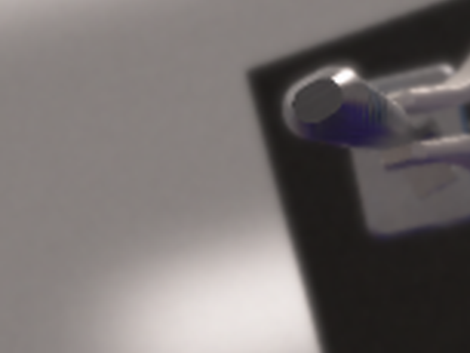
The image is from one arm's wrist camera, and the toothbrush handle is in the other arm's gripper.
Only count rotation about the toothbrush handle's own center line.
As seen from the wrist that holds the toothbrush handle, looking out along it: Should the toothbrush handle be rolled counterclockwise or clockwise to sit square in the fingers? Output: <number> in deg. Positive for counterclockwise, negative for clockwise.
16.0

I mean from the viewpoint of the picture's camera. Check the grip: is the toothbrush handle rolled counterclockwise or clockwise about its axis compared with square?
counterclockwise

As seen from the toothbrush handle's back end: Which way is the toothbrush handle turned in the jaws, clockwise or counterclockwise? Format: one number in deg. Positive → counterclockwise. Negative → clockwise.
-16.0
